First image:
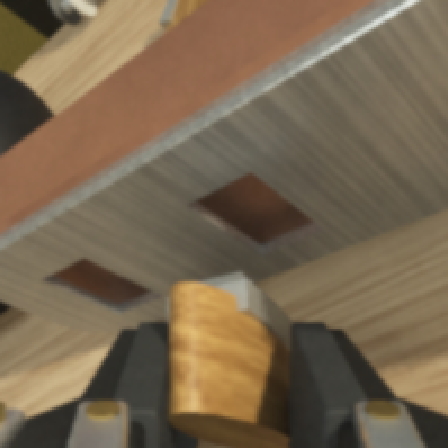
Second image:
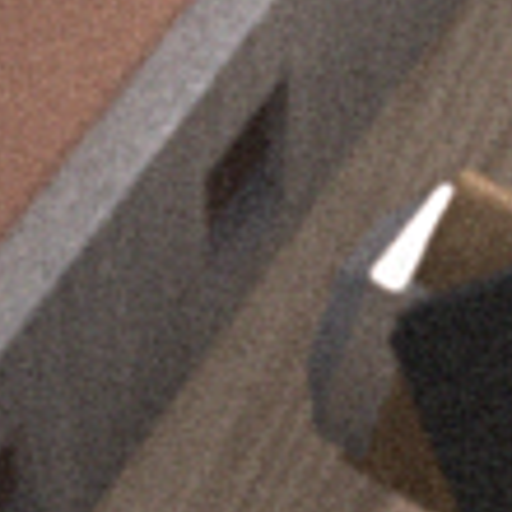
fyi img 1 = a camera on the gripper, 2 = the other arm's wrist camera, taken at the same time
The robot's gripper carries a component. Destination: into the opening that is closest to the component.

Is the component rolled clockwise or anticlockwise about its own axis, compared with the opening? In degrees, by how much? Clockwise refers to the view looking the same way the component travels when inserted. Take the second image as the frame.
clockwise, 14°

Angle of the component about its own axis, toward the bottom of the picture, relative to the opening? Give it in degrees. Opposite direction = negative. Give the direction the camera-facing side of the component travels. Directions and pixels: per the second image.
-14

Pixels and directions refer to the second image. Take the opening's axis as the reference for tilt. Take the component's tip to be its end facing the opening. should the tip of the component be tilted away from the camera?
yes
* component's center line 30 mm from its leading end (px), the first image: (240, 435)
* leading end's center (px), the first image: (234, 290)
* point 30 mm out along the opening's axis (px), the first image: (261, 344)
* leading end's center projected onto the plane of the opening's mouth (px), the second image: (217, 228)
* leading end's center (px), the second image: (342, 291)

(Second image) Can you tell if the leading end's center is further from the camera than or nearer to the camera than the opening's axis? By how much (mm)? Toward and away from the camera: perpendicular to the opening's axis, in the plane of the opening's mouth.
nearer, 3.6 mm

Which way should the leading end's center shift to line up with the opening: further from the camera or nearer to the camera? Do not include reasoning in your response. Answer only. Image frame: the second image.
further

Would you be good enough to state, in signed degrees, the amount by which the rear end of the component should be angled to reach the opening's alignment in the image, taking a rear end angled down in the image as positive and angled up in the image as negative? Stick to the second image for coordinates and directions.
-3°

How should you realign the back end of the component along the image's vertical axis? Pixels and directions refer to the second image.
Tilt it up
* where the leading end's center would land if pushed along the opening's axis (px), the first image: (233, 227)

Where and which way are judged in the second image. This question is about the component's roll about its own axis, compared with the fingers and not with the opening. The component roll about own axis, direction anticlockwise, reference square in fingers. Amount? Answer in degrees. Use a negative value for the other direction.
27
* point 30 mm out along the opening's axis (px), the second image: (481, 307)
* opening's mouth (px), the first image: (257, 218)
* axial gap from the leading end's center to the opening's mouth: 16.1 mm
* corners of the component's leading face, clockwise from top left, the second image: (380, 218), (347, 311), (305, 363), (337, 269)

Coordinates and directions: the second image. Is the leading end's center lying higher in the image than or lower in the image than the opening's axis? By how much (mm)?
lower, 5.2 mm

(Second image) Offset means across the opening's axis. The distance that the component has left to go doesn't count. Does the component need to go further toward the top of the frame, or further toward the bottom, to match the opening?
Further toward the top
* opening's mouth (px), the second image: (247, 191)
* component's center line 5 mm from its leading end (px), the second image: (381, 313)
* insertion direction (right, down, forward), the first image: [0.01, -0.85, 0.52]

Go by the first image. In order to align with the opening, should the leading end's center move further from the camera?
no
